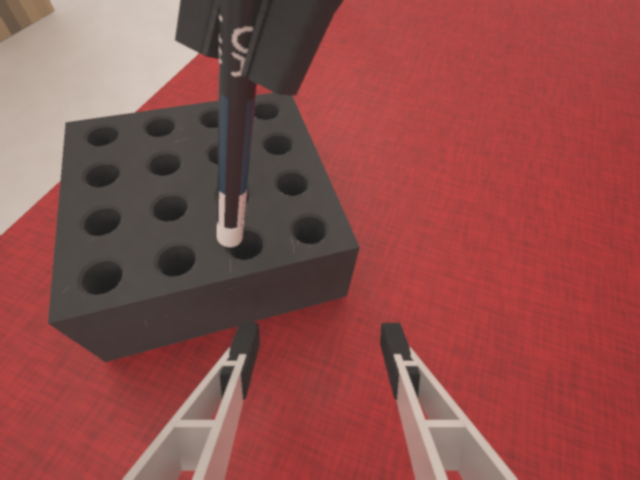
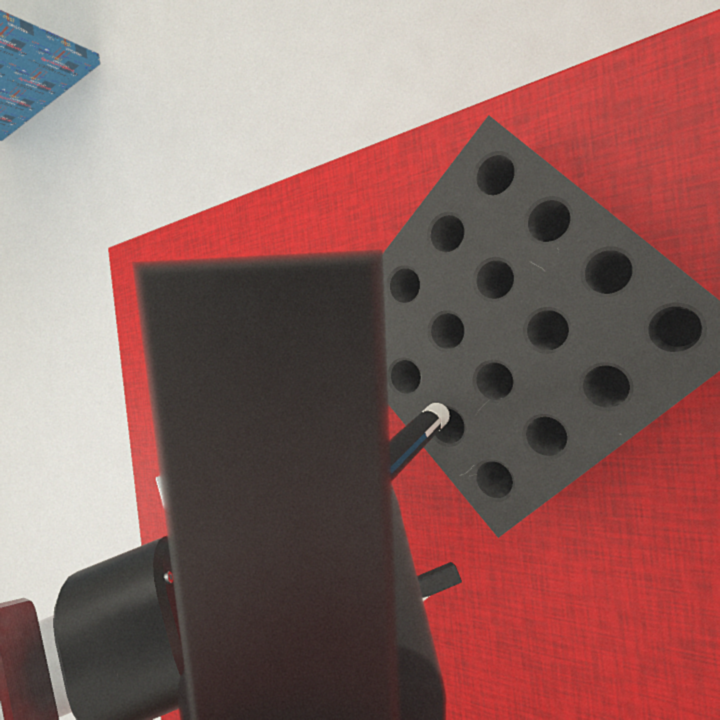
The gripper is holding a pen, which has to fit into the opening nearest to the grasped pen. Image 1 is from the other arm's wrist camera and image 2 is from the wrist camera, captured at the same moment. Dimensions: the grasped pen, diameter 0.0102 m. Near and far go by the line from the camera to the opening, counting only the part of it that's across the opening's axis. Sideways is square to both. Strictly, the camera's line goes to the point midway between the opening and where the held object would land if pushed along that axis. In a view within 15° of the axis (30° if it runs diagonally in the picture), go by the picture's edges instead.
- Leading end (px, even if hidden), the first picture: (229, 238)
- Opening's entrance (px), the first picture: (245, 243)
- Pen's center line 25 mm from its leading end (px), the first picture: (231, 197)
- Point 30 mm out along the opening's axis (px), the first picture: (235, 196)
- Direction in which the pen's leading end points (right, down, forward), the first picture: [-0.22, 0.60, 0.77]
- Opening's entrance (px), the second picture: (446, 426)
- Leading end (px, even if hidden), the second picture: (438, 413)
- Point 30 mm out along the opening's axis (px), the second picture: (413, 440)
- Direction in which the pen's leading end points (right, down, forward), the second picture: [0.44, -0.19, 0.88]
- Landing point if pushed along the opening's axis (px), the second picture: (441, 412)
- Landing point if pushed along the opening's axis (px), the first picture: (230, 242)
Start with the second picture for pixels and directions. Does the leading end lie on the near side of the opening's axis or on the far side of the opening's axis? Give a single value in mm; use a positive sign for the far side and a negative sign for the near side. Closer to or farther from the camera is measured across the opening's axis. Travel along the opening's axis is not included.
0.0
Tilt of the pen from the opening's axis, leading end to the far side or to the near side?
Far side
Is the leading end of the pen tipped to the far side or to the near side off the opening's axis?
Far side
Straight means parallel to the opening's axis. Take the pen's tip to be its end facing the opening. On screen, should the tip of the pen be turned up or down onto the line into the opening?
down
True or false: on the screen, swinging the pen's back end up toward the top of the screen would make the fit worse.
False
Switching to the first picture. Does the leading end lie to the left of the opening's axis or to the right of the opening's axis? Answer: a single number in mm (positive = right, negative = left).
-5.8
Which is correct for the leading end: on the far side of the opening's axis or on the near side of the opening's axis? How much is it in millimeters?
Far side, 2.1 mm
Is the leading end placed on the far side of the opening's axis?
Yes
